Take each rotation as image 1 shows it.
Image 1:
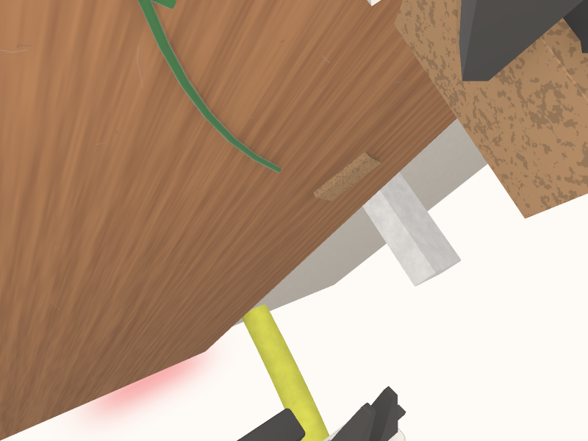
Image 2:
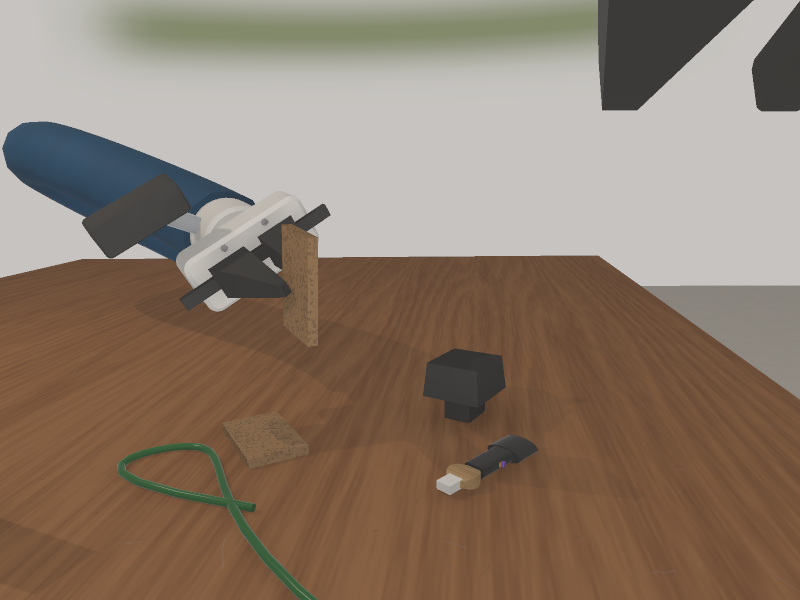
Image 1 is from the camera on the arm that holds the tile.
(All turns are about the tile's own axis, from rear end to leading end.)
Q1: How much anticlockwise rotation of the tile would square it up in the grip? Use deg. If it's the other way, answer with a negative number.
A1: -29
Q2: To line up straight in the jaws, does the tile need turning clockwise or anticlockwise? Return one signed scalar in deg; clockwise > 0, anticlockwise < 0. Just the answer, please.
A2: 29
